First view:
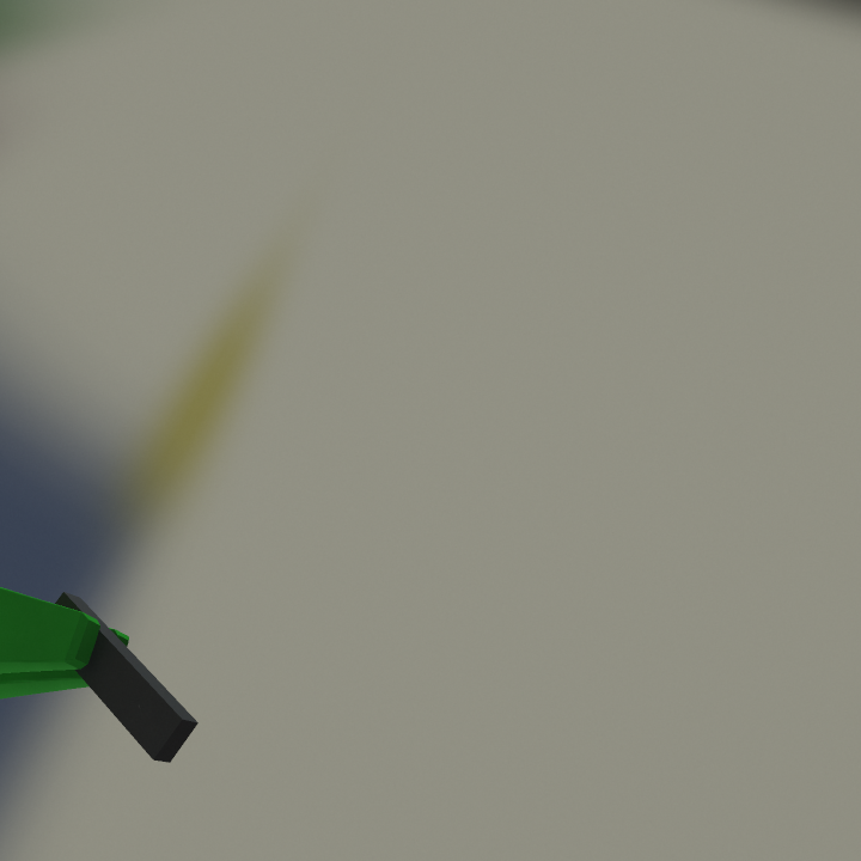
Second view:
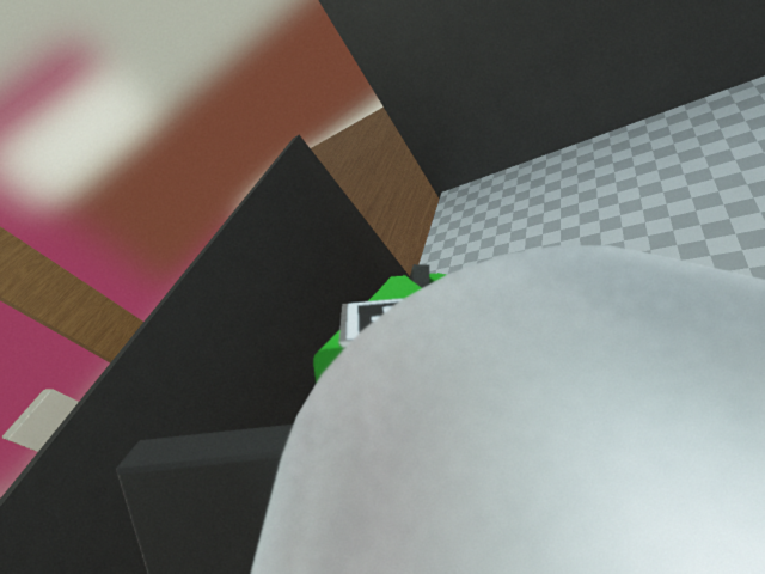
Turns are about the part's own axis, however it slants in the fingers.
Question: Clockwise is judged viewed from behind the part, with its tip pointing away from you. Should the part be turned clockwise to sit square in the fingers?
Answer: No

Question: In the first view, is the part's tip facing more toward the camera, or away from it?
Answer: Toward

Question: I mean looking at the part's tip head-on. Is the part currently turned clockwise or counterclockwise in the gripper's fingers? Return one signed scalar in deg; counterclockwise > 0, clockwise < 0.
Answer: 7
